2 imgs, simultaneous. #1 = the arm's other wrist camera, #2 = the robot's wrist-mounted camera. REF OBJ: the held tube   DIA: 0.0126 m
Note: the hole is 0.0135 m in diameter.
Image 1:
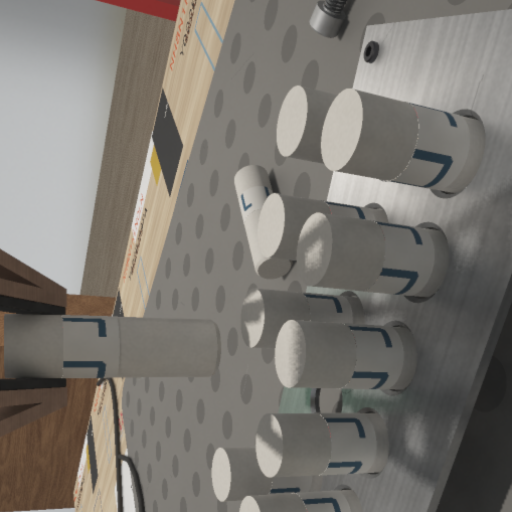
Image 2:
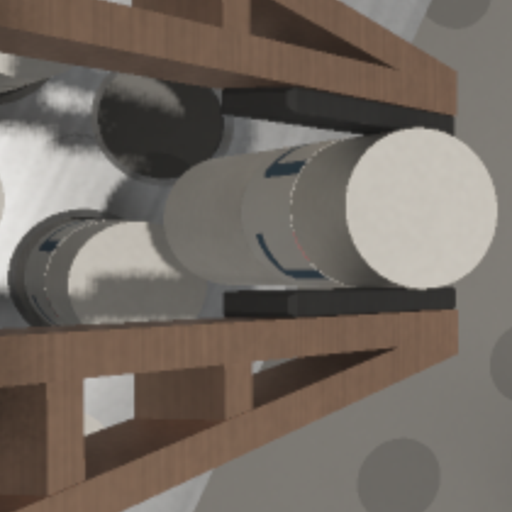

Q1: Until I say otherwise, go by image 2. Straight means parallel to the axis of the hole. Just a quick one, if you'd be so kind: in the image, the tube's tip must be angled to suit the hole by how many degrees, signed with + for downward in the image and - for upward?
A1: -2°
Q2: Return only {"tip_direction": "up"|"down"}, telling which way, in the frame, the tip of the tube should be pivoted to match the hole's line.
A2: {"tip_direction": "up"}
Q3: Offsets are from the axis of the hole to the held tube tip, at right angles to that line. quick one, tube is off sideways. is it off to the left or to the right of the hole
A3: to the left
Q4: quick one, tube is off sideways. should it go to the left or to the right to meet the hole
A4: to the right
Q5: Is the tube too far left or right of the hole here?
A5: left
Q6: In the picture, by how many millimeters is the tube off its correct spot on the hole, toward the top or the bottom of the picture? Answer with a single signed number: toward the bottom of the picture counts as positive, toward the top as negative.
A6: +11.4 mm
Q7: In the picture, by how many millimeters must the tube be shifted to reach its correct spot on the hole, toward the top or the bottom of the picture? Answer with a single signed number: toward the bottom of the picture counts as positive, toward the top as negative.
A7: -11.4 mm
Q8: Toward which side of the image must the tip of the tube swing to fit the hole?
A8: Right
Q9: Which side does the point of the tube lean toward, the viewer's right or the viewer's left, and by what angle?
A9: The viewer's left, 3°
